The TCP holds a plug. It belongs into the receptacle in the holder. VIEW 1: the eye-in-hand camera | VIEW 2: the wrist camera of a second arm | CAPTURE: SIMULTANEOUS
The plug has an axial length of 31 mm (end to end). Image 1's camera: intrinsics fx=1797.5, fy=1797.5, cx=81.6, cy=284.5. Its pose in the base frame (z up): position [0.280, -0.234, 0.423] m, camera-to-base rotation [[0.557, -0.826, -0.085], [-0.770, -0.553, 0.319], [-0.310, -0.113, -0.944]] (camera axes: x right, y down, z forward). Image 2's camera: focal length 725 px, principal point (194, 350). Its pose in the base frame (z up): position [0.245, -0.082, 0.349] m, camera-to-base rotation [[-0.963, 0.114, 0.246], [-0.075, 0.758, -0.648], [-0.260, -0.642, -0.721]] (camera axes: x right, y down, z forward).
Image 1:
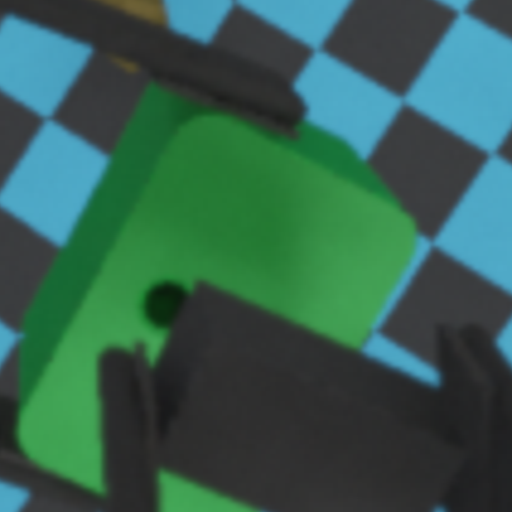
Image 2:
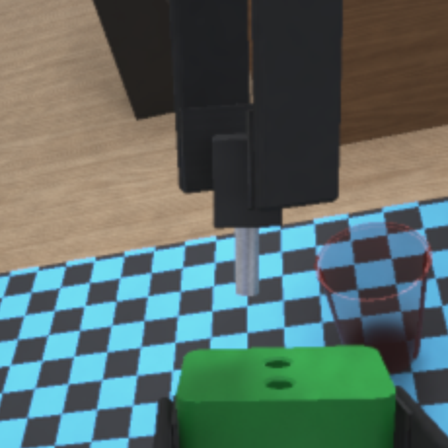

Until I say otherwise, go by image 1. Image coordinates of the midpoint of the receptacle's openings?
(215, 330)
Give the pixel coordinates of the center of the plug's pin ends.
(263, 336)
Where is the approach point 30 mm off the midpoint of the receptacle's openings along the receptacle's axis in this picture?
(244, 426)
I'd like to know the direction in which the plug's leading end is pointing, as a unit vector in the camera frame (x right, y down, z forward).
[-0.04, -0.32, 0.95]
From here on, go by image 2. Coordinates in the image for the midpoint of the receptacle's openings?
(278, 372)
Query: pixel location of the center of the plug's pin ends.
(246, 286)
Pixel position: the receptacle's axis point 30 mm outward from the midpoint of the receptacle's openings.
(276, 238)
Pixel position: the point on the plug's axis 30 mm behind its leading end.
(245, 139)
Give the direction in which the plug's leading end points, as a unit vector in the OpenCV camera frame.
[0.03, 0.95, 0.32]
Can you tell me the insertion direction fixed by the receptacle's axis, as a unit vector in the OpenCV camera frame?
[0.05, 0.94, 0.35]
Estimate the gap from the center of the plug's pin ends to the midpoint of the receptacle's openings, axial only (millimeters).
19.9 mm
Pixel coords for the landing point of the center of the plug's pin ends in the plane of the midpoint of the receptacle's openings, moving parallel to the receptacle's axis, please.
(248, 372)
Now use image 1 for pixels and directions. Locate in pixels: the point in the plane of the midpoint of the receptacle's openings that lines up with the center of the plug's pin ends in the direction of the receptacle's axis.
(242, 280)
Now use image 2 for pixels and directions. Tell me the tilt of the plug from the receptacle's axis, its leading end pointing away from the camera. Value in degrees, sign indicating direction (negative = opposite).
-2
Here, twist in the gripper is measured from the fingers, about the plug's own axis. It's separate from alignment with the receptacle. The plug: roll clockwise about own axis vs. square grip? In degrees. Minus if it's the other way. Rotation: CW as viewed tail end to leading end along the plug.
29
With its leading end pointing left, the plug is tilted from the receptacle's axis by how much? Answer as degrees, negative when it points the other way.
1
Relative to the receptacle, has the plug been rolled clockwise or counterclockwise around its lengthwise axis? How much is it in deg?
Counterclockwise, 2°
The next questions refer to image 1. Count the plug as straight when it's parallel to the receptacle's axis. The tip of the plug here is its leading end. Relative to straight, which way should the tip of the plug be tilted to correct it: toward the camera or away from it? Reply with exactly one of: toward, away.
away
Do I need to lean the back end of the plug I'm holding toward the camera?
Yes.
